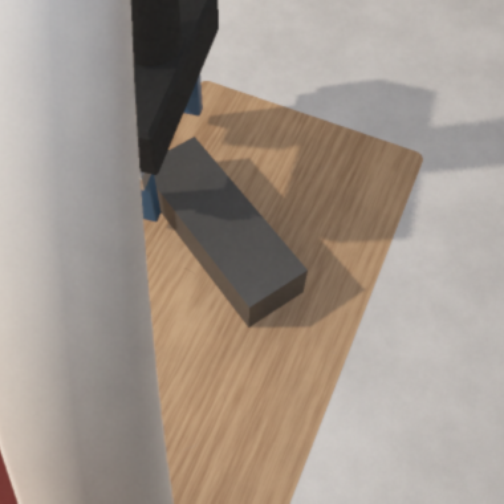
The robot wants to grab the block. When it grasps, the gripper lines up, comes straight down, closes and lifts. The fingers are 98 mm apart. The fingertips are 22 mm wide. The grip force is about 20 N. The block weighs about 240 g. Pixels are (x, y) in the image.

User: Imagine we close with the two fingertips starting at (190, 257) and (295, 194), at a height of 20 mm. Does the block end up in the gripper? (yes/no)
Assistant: yes
